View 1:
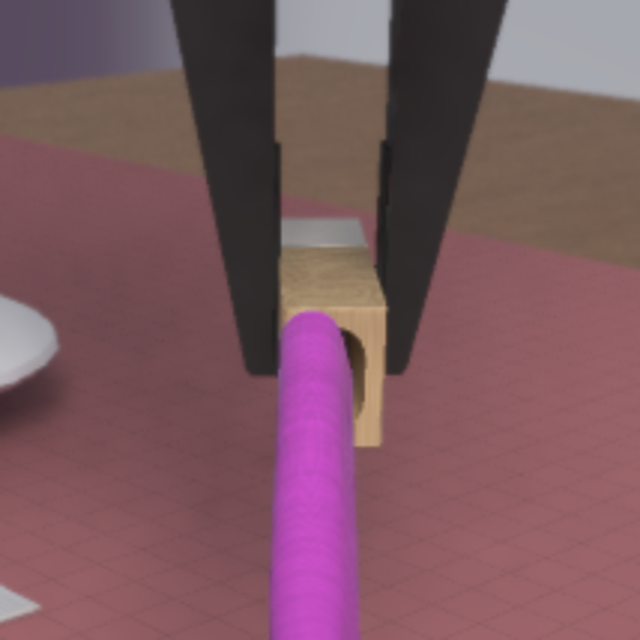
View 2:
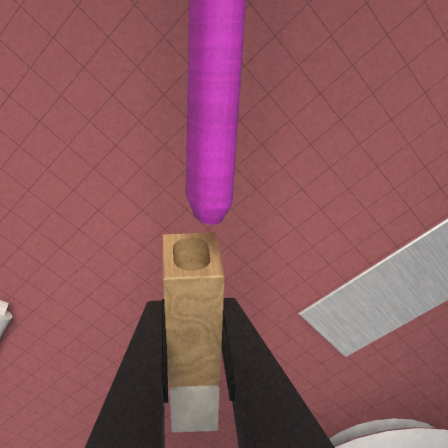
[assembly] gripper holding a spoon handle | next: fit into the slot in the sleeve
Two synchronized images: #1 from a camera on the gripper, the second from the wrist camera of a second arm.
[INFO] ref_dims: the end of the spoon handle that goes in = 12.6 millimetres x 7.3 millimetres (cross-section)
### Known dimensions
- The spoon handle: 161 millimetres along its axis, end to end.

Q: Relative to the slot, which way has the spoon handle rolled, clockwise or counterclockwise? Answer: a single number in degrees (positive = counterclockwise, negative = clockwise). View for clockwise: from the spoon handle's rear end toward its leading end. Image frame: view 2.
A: 16

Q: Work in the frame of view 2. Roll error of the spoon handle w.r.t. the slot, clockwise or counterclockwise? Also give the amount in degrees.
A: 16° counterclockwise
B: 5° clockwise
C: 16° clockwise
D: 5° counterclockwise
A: A

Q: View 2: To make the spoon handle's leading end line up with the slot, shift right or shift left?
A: Left

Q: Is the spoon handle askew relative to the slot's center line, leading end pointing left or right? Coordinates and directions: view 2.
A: Left

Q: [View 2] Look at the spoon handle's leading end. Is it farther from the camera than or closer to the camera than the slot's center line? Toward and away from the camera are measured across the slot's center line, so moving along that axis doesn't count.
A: Closer

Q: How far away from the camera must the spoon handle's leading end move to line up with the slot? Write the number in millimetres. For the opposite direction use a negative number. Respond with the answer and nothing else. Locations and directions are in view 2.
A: 8

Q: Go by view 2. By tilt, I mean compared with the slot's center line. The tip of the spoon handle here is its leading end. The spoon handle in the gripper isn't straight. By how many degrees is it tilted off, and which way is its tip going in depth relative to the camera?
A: 10°, tip toward the camera

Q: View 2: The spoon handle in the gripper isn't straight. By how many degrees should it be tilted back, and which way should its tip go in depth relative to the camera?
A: 10°, tip away from the camera

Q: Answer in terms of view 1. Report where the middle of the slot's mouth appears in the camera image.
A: [333, 380]

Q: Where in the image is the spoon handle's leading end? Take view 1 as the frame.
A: [316, 345]

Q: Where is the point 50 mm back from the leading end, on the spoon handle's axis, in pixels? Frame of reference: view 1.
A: [315, 567]

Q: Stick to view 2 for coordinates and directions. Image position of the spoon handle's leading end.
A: [207, 218]

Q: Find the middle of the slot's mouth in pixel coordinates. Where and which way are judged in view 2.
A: [191, 253]

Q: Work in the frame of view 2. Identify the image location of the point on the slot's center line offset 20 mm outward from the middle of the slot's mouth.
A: [190, 173]

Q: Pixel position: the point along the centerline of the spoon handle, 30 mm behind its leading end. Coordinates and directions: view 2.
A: [214, 51]

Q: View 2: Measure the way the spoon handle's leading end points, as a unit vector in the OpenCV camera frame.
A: [0.01, 0.89, 0.46]

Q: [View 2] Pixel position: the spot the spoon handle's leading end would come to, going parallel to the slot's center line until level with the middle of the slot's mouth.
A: [206, 273]

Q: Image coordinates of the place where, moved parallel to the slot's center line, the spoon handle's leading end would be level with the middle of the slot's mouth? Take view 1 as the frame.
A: [312, 316]

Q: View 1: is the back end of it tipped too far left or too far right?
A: left

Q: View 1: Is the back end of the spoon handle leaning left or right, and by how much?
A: Left, 4°
